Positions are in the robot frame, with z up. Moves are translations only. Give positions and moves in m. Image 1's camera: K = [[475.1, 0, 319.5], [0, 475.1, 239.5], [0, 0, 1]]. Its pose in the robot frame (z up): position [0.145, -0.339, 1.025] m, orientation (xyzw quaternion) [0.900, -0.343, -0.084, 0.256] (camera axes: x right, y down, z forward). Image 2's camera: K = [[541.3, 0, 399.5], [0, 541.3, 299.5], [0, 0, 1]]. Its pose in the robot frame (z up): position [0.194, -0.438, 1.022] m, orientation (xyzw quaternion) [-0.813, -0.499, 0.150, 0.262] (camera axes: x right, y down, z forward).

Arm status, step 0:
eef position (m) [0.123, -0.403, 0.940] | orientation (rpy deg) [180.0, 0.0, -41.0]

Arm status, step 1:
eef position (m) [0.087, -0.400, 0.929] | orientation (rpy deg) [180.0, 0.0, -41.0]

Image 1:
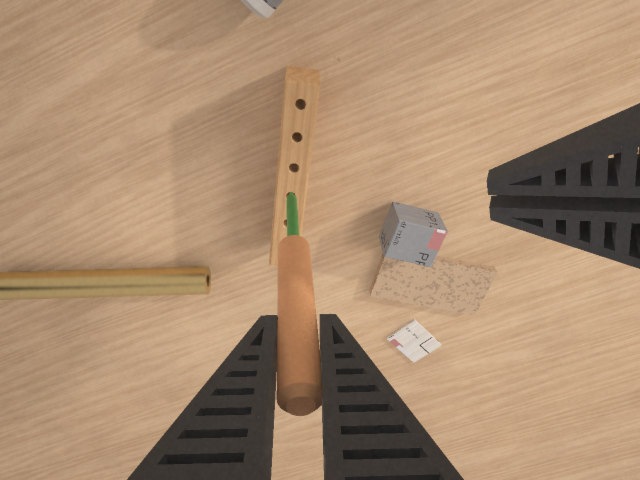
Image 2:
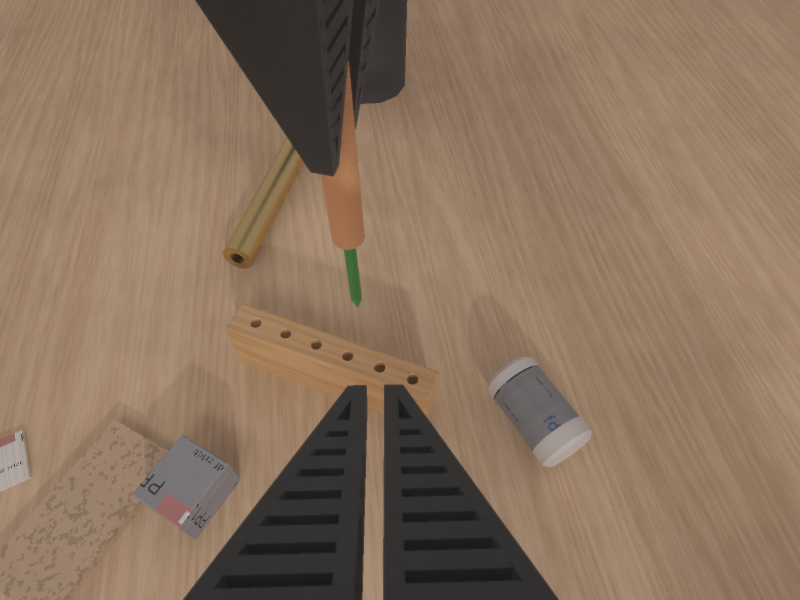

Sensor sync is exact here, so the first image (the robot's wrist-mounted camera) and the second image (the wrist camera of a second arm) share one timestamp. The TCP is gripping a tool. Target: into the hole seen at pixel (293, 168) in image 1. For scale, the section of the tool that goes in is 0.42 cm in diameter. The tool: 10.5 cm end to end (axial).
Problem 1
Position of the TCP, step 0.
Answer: [0.123, -0.403, 0.940]
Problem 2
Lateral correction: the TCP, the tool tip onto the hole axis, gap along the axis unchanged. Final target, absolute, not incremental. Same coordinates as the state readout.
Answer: [0.082, -0.405, 0.929]
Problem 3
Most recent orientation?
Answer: [180.0, 0.0, -41.0]
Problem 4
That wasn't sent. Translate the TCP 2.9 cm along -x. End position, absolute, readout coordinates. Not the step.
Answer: [0.058, -0.400, 0.929]
